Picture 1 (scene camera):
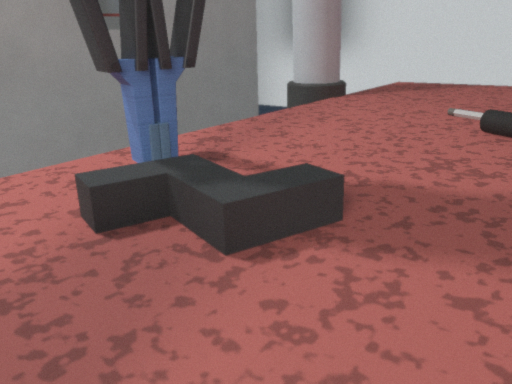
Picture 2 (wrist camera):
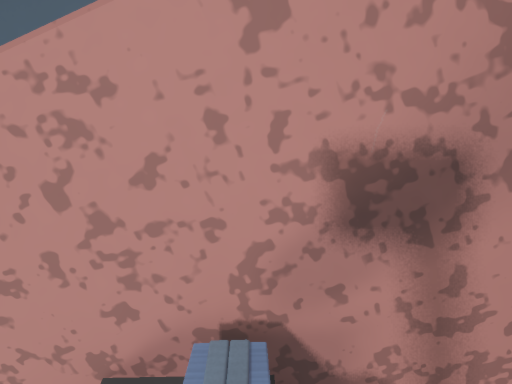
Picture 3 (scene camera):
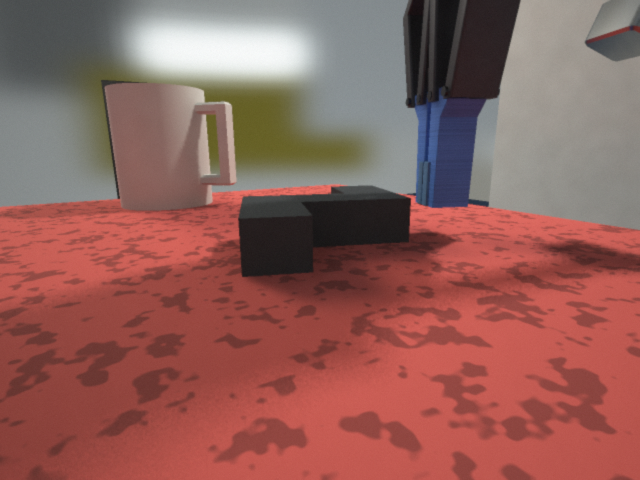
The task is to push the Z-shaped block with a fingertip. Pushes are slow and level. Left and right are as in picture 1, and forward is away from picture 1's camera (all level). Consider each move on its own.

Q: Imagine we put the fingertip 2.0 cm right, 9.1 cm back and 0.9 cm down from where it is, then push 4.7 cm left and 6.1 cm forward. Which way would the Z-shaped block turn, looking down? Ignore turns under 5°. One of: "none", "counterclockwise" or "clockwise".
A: clockwise

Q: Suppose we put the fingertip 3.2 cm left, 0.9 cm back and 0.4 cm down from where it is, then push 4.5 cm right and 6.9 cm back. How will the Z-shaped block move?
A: It slides, and turns counterclockwise by about 30° (seen from above).

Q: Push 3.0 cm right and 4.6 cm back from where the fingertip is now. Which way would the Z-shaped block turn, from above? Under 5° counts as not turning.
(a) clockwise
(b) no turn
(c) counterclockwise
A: b

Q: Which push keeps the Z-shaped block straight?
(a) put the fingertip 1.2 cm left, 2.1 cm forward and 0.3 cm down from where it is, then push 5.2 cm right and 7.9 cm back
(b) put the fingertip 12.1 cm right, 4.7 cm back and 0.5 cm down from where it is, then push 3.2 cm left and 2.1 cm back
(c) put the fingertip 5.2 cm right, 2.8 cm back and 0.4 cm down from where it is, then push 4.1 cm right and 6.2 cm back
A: (a)

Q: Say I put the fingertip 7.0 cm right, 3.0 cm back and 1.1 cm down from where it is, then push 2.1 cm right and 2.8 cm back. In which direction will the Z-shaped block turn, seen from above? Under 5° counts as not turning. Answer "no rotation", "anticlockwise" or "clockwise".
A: clockwise

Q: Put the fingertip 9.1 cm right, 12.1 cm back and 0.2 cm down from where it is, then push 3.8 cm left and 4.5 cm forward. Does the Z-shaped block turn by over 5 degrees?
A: No.

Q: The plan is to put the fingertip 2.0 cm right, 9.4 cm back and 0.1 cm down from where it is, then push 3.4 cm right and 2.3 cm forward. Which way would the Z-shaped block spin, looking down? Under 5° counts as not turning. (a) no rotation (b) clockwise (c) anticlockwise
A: c

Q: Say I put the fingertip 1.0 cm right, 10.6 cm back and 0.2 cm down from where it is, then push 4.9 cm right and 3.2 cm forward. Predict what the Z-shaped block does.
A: It slides, and turns counterclockwise by about 30° (seen from above).

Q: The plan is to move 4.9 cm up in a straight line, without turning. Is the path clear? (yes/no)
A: yes
